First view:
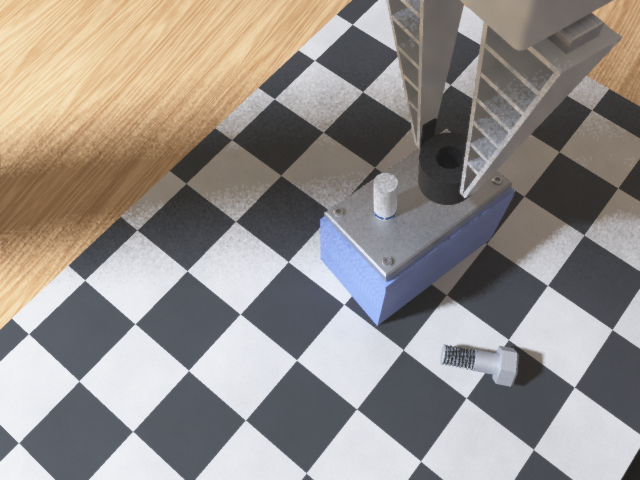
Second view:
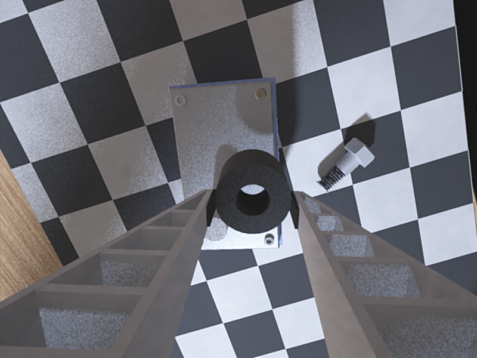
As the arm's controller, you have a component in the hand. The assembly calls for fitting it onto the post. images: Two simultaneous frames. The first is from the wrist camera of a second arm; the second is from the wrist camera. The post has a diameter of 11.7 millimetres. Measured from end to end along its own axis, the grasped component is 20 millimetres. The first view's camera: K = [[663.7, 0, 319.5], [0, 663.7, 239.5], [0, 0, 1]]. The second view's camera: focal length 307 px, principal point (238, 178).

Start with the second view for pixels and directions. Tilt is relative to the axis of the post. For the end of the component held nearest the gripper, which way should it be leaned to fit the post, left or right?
left

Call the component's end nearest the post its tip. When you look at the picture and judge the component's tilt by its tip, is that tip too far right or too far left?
The tip is too far left.

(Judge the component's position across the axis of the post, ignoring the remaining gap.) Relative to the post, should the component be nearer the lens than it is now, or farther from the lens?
Farther

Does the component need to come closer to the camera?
No.

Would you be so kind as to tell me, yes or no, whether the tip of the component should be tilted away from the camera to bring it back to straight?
Yes

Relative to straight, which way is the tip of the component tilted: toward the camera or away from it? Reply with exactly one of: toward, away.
toward

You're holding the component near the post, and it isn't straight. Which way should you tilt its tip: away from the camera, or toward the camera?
away

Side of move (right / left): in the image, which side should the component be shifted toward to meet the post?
Left

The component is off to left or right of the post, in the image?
Right
